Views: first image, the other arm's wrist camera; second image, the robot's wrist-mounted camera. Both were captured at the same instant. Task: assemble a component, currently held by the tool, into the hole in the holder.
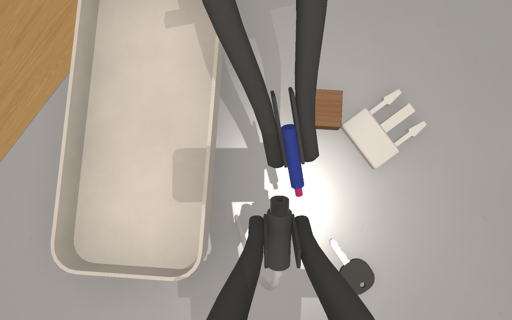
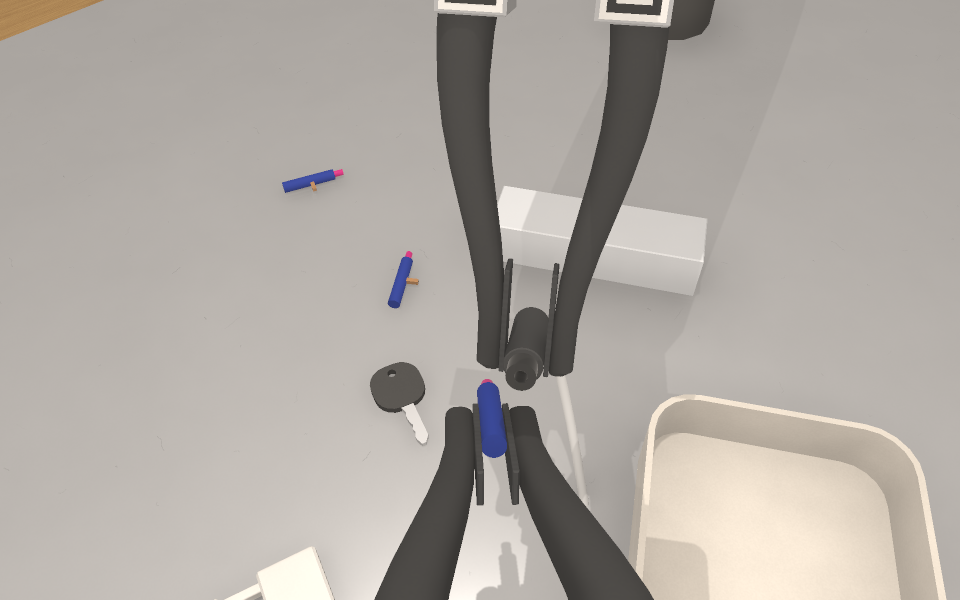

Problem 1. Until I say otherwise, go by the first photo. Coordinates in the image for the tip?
(299, 194)

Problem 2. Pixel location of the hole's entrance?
(279, 199)

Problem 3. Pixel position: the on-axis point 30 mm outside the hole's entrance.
(281, 139)

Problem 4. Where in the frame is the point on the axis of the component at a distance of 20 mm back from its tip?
(293, 158)

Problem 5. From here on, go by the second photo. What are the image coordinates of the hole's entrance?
(520, 377)

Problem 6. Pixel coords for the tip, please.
(487, 384)

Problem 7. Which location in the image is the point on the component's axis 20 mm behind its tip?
(490, 416)

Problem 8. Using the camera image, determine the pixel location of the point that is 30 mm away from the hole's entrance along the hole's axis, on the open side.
(508, 436)

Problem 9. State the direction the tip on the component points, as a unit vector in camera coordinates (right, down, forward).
[-0.05, -0.30, 0.95]

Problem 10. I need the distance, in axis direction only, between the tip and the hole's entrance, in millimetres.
1.0

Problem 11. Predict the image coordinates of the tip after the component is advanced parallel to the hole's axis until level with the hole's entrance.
(487, 382)

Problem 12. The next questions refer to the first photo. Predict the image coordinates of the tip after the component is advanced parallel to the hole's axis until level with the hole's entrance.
(299, 196)

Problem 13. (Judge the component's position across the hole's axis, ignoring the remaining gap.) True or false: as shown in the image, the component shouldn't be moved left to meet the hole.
False

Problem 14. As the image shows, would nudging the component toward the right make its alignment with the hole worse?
Yes

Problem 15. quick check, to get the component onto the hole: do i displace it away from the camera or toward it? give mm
toward the camera, 3.8 mm

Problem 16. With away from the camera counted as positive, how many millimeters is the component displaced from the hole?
3.8 mm

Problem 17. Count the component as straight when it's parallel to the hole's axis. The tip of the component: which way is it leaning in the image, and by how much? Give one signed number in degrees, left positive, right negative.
-10°

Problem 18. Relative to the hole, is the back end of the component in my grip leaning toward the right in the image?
No

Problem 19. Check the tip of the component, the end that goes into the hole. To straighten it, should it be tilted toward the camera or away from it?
Toward the camera

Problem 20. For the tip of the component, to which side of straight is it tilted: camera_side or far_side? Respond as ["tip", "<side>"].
["tip", "far_side"]

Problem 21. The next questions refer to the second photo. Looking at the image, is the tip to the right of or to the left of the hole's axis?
left

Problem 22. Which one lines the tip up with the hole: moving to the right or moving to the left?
right
